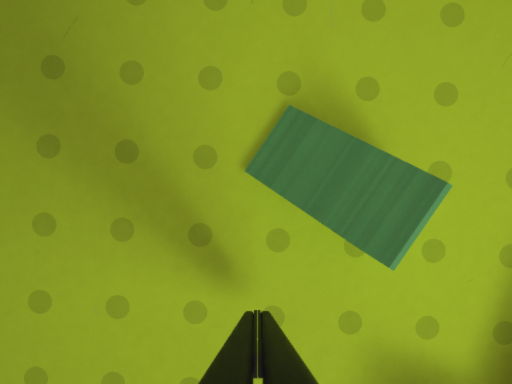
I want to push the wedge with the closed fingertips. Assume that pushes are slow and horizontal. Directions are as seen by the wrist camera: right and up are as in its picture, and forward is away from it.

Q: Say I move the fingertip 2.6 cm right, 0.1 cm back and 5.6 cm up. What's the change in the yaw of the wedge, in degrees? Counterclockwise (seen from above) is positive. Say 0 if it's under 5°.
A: -24

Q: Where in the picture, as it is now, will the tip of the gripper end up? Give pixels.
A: (319, 186)

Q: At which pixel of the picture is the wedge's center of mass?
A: (349, 190)
